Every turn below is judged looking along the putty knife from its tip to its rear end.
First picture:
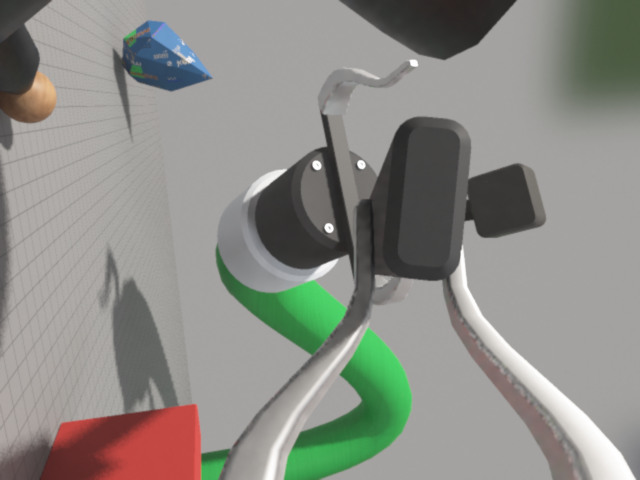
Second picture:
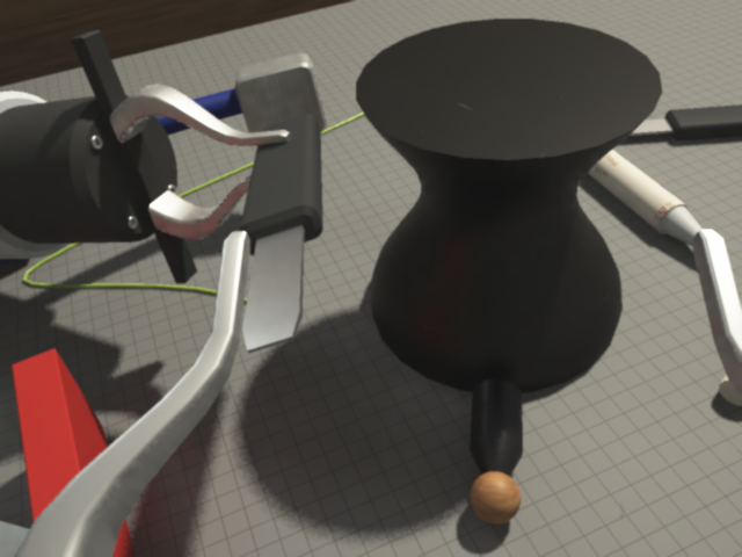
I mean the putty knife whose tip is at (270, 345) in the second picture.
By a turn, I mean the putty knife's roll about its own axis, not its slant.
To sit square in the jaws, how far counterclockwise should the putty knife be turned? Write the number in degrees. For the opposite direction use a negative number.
-6
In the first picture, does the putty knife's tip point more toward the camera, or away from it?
away
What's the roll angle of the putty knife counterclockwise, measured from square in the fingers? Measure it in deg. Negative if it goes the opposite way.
6
